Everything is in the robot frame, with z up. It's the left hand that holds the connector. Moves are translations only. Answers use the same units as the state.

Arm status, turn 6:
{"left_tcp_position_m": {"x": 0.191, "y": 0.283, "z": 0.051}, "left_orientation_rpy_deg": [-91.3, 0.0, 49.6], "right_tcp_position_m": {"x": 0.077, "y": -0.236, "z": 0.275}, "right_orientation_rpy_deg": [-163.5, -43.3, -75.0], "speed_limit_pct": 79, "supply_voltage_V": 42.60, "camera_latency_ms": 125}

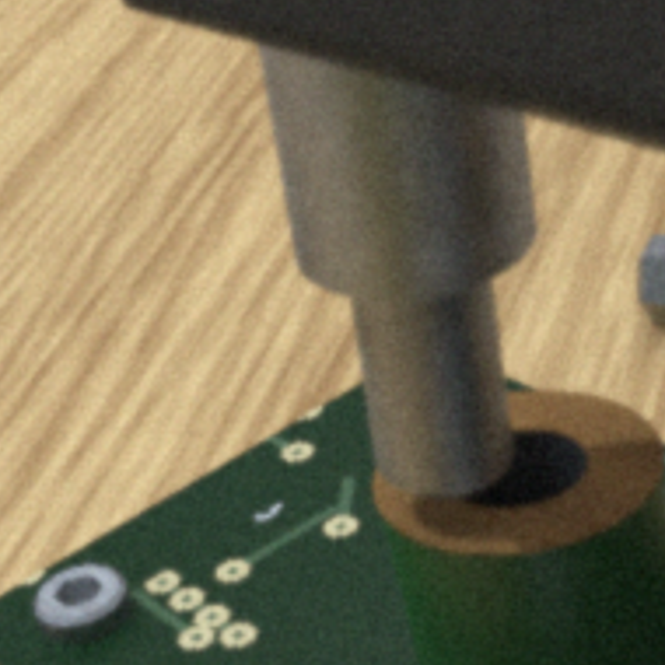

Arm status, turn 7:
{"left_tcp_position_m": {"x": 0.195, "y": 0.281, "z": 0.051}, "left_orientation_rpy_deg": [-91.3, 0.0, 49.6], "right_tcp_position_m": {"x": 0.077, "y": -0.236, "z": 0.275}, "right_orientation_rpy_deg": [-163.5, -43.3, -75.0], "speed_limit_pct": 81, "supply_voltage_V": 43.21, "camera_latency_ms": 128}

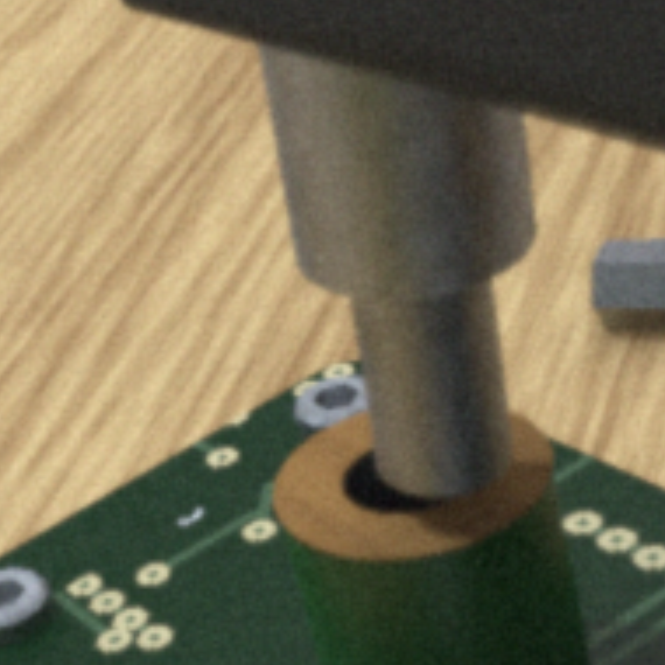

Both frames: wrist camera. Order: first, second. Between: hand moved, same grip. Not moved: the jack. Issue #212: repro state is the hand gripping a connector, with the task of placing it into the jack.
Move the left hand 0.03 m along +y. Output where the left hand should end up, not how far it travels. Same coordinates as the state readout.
{"x": 0.195, "y": 0.311, "z": 0.051}
